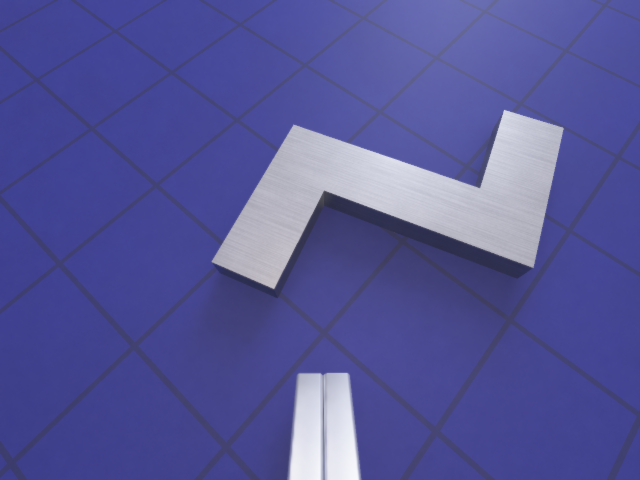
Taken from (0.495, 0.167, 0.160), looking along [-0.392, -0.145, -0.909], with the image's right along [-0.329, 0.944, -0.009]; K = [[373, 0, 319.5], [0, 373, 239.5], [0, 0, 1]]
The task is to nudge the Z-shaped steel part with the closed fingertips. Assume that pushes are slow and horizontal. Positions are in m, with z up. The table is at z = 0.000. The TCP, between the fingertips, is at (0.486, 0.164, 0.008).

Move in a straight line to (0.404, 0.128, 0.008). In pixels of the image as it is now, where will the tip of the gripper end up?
(307, 185)

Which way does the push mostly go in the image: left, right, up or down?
up

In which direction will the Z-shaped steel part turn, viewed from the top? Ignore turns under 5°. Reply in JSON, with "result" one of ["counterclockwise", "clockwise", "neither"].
{"result": "clockwise"}

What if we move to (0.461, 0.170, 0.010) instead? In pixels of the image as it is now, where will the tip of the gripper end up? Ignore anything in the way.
(356, 325)

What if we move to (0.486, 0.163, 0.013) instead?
(320, 381)

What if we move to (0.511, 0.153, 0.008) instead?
(270, 443)
